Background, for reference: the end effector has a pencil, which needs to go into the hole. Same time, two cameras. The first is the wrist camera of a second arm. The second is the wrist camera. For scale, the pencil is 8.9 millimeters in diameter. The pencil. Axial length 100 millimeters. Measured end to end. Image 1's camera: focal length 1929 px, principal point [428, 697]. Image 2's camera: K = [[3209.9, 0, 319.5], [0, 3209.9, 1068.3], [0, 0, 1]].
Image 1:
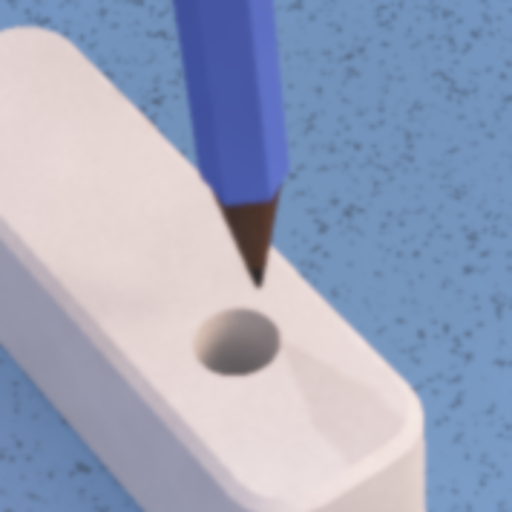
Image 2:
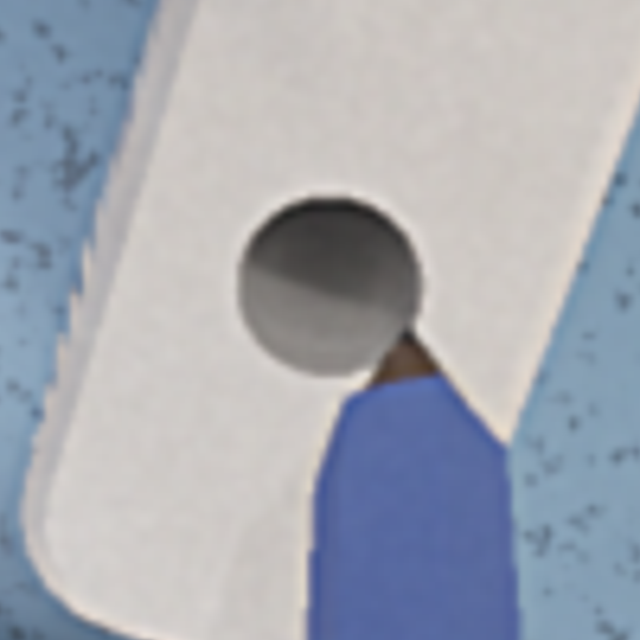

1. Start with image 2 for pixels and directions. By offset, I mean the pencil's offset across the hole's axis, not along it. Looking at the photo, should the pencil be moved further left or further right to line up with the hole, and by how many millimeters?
Further left, 4 mm
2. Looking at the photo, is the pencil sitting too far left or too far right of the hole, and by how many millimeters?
Too far right, 4 mm
